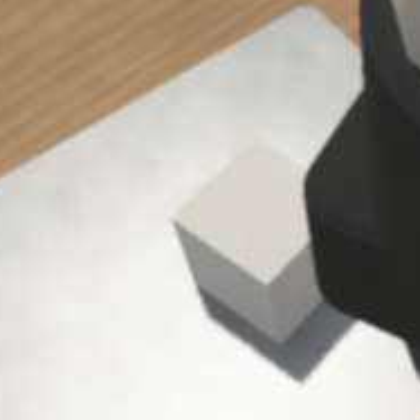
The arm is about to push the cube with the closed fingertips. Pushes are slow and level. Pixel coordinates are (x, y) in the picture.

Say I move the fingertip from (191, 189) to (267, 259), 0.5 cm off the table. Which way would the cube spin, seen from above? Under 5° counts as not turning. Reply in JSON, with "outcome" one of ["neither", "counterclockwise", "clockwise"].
{"outcome": "neither"}
